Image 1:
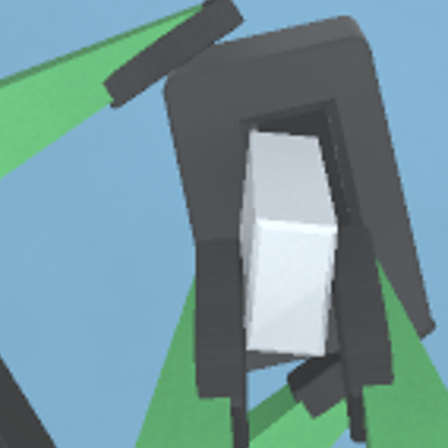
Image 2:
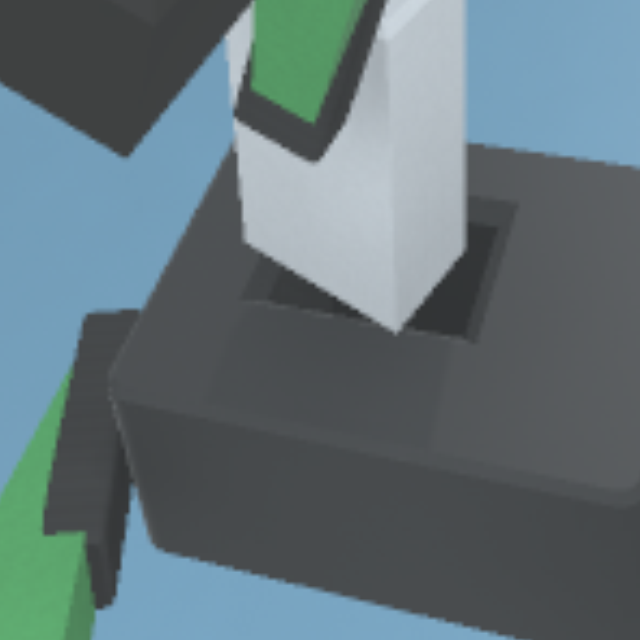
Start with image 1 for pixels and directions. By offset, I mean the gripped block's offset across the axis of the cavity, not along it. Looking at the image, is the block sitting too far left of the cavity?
Yes

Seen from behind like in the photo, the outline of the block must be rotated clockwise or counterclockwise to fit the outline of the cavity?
counterclockwise

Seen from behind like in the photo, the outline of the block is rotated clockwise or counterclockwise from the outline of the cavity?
clockwise

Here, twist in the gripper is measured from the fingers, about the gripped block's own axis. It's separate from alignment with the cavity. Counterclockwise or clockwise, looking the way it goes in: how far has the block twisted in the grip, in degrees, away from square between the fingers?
clockwise, 10 degrees

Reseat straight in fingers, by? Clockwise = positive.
-10°

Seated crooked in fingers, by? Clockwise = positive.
+10°

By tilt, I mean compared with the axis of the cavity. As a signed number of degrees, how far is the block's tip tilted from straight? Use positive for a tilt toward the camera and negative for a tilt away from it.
+5°

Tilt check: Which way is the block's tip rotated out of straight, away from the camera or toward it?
The tip is rotated 5° toward the camera.

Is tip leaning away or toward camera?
toward
